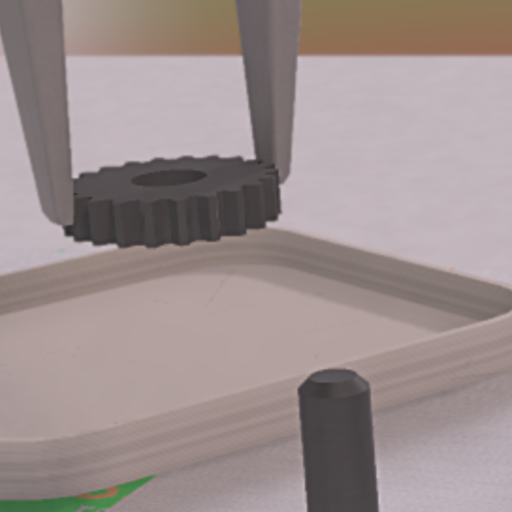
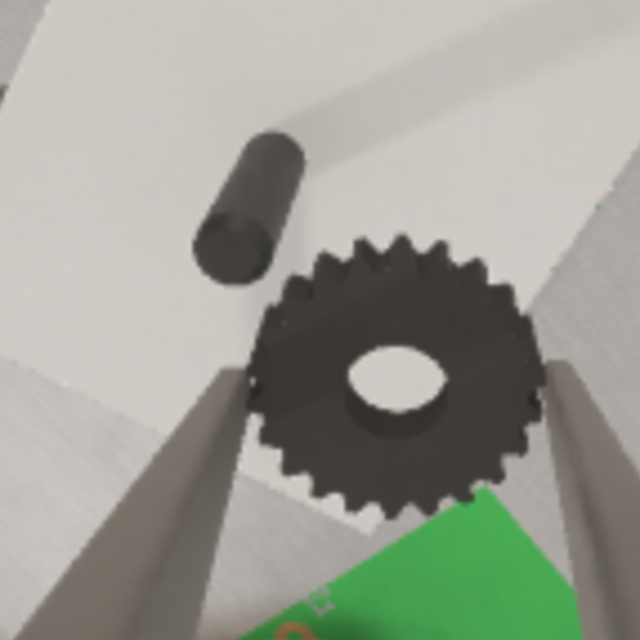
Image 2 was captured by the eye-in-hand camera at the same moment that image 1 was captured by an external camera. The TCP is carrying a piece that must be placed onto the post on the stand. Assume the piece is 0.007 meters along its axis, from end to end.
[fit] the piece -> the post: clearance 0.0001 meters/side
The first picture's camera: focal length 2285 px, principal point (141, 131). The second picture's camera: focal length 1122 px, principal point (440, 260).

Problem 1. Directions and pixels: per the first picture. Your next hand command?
Move the piece 23.7 mm right and 7.9 mm farther from the camera. Then push it straight on.
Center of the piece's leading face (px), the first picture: (172, 221)
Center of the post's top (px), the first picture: (332, 375)
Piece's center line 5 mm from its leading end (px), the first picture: (169, 190)
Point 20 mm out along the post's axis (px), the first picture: (323, 257)
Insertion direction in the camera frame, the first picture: [0.09, 0.98, 0.18]
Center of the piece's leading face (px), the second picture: (397, 366)
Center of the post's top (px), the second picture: (231, 254)
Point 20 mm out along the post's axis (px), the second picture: (206, 310)
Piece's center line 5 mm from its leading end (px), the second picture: (396, 385)
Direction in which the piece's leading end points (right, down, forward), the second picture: [-0.01, -0.36, 0.93]
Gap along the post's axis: 29.8 mm
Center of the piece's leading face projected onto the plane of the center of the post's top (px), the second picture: (402, 275)
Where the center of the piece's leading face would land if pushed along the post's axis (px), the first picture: (188, 401)
